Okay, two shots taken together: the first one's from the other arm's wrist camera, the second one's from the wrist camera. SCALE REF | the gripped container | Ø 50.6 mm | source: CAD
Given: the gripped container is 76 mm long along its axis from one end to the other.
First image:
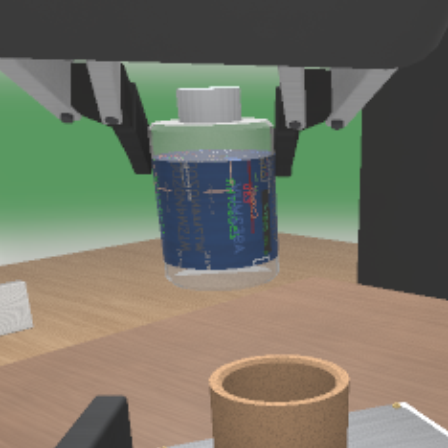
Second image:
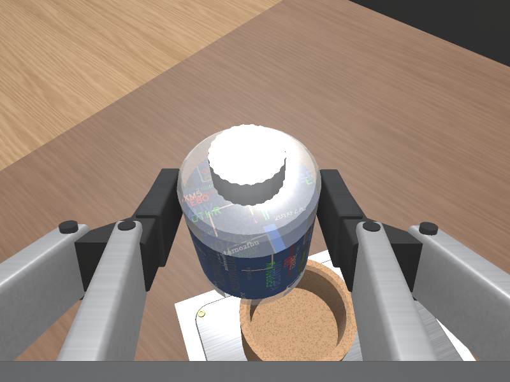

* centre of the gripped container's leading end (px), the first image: (223, 276)
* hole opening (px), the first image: (279, 377)
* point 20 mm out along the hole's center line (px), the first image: (278, 336)
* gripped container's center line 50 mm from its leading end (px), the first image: (213, 157)
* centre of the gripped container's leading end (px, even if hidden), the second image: (254, 254)
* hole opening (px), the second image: (298, 310)
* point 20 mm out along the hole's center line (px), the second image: (301, 297)
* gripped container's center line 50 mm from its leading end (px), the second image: (250, 196)
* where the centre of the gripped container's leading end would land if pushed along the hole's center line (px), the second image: (254, 291)
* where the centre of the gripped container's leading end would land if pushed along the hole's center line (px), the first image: (228, 370)
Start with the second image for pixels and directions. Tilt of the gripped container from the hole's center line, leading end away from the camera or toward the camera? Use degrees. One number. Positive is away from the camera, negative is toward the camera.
2
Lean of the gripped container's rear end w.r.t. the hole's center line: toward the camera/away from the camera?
toward
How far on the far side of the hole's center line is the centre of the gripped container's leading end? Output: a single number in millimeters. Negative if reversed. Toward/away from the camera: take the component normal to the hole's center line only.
8.3
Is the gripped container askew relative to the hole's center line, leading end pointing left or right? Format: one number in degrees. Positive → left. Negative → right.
-1
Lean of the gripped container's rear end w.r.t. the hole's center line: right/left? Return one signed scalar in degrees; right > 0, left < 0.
-1
